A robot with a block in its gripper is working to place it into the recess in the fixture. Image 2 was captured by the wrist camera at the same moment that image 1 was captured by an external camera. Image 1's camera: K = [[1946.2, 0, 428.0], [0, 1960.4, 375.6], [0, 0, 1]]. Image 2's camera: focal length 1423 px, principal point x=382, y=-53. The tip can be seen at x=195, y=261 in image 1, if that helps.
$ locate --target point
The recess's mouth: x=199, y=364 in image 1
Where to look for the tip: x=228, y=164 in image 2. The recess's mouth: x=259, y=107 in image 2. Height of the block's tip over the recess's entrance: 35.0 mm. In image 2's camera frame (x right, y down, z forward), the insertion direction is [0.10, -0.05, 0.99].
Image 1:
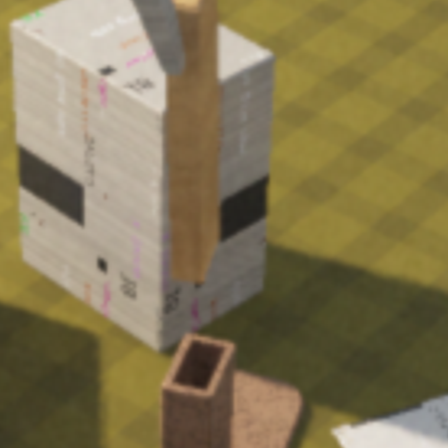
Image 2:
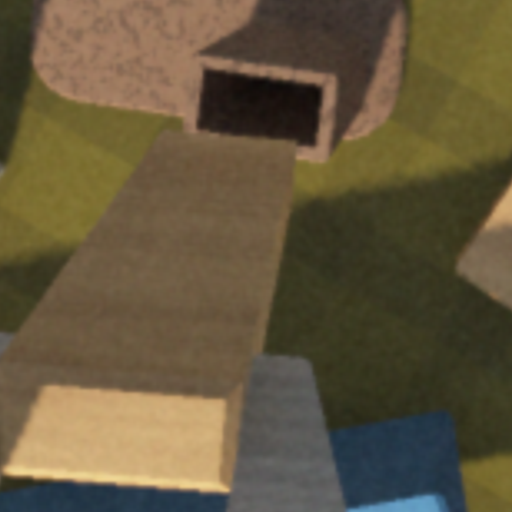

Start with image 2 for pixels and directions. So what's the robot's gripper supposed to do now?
Tilt the block's rear end 6° to the left, pivoting on its tip. Turn it 2° clockwise, as seen from its rear end. Move the block 0.0026 m to the left and 0.0012 m toward the top of the picture. Then slide it straight in.
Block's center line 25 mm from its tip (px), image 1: x=194, y=183
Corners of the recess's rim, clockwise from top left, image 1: x=191, y=339, x=227, y=346, x=206, y=391, x=170, y=383
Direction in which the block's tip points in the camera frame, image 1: [-0.08, 0.68, 0.73]
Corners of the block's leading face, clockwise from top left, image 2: x=171, y=136, x=288, y=146, x=285, y=192, x=167, y=182
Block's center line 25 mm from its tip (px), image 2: x=206, y=216
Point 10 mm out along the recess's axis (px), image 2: x=246, y=119
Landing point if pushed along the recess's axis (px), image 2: x=277, y=116
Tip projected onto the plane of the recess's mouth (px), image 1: x=192, y=370
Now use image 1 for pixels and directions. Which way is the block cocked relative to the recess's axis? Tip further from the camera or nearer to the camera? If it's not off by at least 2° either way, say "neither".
Further
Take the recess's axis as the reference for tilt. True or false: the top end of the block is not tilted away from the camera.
True
